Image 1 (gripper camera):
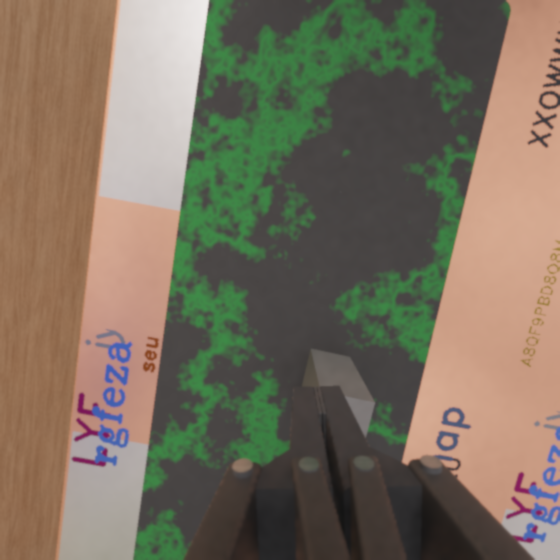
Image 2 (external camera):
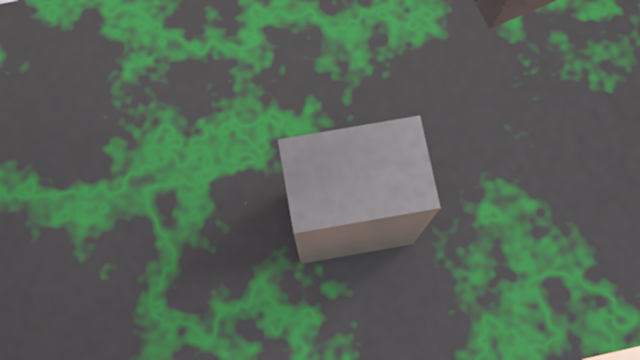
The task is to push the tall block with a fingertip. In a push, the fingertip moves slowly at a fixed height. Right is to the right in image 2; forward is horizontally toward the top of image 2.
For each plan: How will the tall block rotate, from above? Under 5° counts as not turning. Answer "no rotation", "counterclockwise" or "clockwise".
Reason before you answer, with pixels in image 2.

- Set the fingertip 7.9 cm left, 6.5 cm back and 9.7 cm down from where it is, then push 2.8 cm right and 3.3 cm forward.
Center of mass: (353, 198)
Path: (230, 288) to (308, 198)
Looking along the push, its line passes 1.3 cm left of the center of mass.
Pushing on the left turns it clockwise.
Answer: clockwise
